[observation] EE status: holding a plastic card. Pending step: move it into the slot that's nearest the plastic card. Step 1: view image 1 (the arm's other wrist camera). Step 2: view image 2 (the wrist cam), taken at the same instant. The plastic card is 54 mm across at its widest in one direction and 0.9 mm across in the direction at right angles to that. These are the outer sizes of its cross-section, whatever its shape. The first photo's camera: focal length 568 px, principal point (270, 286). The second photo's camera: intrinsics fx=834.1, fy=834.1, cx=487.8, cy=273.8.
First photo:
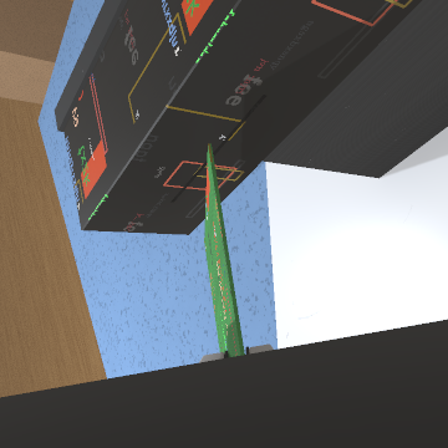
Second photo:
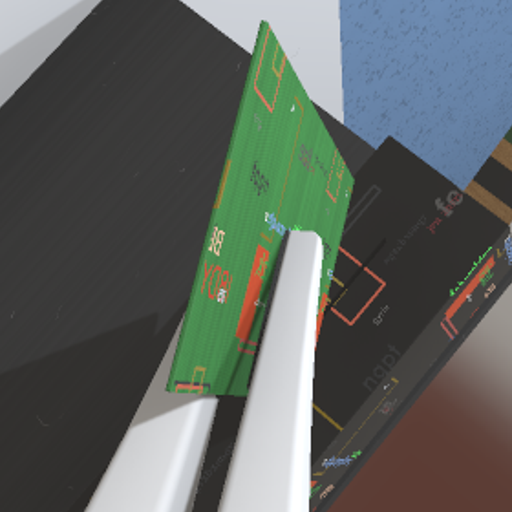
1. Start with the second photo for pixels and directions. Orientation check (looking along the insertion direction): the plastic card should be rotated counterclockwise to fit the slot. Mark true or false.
False
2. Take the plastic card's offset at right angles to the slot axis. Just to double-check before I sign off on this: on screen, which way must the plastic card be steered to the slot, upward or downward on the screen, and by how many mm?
Downward, 6.8 mm
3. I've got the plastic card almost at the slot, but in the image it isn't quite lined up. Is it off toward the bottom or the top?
top
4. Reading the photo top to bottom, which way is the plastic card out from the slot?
Toward the top
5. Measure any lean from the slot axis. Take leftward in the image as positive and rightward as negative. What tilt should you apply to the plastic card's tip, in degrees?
-5°
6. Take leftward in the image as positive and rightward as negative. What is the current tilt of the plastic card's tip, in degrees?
5°
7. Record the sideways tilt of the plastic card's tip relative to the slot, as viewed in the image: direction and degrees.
Left, 5°
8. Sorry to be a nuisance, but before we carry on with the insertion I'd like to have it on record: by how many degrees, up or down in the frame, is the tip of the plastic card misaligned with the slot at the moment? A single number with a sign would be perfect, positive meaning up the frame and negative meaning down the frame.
+4°
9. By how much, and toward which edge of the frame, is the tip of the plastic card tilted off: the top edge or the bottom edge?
4° toward the top edge
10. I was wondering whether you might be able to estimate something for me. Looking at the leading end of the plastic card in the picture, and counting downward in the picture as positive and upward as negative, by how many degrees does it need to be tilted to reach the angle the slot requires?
+4°
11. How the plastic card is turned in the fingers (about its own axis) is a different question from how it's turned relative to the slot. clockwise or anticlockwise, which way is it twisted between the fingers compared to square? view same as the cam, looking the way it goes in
clockwise
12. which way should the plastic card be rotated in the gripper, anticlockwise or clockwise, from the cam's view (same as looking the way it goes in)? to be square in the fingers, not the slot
anticlockwise
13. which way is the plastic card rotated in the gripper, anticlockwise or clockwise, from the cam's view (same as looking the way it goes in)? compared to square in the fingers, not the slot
clockwise
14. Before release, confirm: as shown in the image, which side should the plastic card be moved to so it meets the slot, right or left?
Left
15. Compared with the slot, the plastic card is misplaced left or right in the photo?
Right
